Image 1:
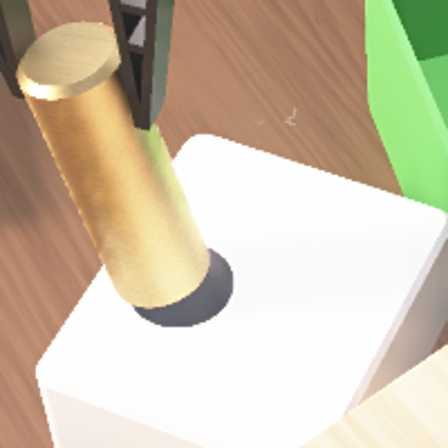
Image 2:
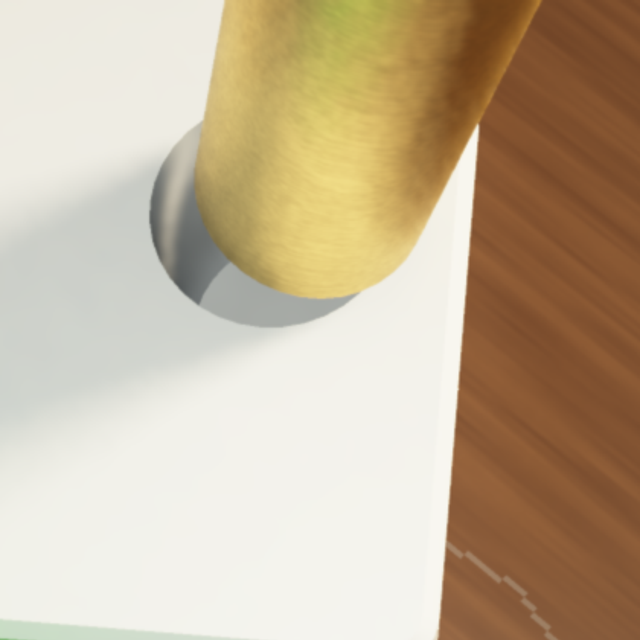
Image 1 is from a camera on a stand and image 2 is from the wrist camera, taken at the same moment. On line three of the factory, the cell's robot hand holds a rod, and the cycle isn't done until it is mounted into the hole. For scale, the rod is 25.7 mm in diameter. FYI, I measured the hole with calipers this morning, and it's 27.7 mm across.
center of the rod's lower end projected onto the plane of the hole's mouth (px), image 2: (311, 208)
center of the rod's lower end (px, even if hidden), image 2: (309, 195)

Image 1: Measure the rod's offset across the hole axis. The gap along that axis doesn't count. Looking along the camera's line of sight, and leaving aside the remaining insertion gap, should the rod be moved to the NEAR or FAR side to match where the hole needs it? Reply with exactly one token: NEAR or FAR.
NEAR

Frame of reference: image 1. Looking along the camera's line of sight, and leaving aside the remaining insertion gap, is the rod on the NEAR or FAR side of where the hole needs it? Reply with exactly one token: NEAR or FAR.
FAR
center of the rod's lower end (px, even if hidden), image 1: (163, 273)

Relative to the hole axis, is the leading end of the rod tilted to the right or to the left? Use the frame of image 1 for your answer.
right

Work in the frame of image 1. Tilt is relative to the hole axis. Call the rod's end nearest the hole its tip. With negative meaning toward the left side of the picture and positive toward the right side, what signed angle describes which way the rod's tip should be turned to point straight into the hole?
-10°

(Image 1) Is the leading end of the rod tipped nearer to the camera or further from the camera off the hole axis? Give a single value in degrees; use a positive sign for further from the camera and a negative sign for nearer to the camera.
-6

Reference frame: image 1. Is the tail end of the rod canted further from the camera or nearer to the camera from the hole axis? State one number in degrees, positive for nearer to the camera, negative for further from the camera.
-6
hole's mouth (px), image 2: (273, 211)
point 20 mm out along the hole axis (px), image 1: (173, 235)
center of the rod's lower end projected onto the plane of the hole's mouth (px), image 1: (164, 281)

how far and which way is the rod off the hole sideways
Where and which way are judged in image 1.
4 mm left

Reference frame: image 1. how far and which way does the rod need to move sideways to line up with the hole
4 mm right
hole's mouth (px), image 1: (180, 284)
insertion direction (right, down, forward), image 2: [0.00, 0.22, 0.98]
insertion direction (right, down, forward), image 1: [0.04, 0.65, 0.76]
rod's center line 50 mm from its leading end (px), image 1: (103, 136)
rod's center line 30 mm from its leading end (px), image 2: (357, 55)
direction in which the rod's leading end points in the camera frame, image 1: [0.23, 0.69, 0.69]
